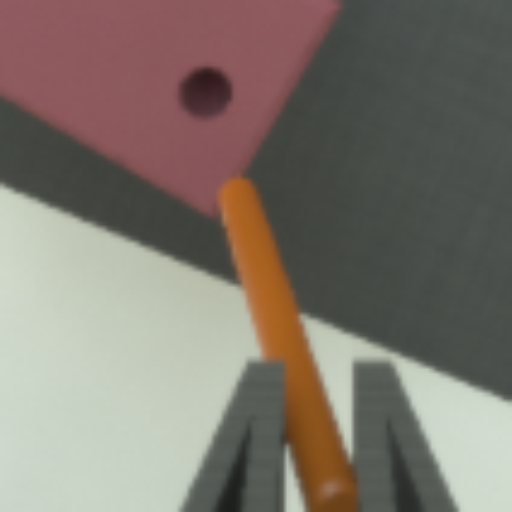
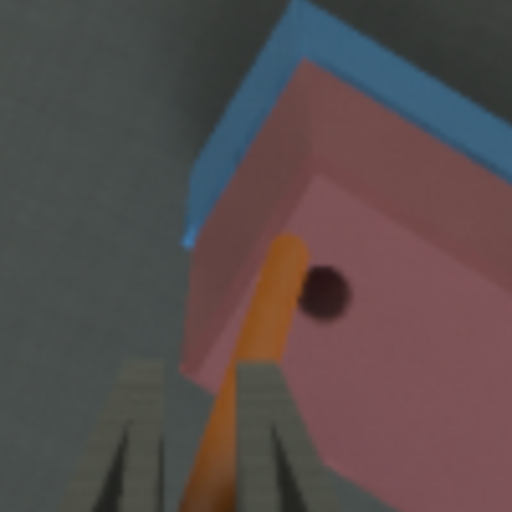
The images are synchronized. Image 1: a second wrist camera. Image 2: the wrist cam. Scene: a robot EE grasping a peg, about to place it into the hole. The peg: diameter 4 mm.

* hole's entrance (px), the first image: (205, 94)
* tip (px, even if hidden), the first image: (236, 194)
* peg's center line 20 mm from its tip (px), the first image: (267, 290)
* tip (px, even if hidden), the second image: (289, 251)
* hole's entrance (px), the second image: (322, 294)
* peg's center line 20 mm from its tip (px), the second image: (256, 357)
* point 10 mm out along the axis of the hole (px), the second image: (327, 345)
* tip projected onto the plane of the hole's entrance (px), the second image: (288, 217)
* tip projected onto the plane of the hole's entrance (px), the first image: (238, 165)
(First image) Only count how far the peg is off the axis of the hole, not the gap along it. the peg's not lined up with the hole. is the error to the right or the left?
to the right
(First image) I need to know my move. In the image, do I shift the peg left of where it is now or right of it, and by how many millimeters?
Left of it, 4.3 mm
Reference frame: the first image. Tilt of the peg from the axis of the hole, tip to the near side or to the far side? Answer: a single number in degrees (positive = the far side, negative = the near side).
0.0
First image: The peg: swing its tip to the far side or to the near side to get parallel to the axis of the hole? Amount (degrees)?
0.0°
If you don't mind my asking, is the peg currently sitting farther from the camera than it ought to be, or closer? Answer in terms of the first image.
farther
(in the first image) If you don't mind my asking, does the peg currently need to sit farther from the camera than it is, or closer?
closer
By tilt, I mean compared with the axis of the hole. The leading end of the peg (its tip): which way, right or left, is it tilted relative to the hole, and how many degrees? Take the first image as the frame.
Left, 9.2°
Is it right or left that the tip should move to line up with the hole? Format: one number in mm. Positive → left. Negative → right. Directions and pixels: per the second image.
-3.1
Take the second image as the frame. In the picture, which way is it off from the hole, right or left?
left
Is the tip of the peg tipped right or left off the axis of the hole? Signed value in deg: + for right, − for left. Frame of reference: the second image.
9.1
